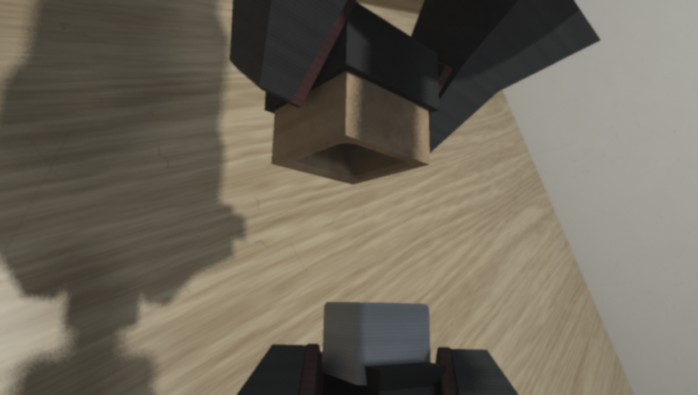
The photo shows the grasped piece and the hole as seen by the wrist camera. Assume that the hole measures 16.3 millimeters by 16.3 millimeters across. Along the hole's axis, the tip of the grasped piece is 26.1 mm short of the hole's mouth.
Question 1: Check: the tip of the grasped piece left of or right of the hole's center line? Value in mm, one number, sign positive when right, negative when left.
5.2

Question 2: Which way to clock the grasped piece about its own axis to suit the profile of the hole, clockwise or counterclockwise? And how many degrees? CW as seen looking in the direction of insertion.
Clockwise, 14 degrees

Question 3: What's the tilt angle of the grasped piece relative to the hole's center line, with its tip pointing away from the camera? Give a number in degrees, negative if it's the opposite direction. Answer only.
0

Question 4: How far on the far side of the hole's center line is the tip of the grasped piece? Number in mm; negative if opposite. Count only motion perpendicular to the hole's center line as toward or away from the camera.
7.4

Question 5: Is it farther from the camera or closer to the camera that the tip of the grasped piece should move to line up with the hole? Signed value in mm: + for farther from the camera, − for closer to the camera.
-7.4
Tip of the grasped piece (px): [374, 302]
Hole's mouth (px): [349, 164]
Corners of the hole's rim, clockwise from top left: [290, 164], [346, 143], [409, 164], [352, 180]
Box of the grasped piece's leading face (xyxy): [324, 301, 429, 304]
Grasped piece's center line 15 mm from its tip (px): [374, 384]
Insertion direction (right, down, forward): [0.02, -0.97, 0.23]
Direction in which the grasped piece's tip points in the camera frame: [0.02, -0.97, 0.23]
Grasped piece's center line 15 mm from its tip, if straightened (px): [374, 384]
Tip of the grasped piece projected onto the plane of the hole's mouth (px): [375, 175]
